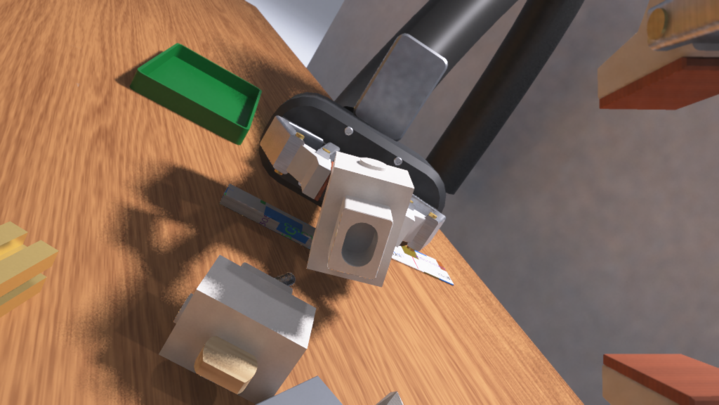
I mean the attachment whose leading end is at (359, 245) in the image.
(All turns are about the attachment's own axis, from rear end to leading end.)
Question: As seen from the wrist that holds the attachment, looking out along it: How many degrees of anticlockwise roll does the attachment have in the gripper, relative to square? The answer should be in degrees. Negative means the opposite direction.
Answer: -16

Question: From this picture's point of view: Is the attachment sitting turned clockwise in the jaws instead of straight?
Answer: No

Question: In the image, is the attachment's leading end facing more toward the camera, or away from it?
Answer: Toward

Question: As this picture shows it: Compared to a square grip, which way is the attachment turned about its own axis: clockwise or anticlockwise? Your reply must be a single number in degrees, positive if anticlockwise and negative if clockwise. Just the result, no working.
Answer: 16
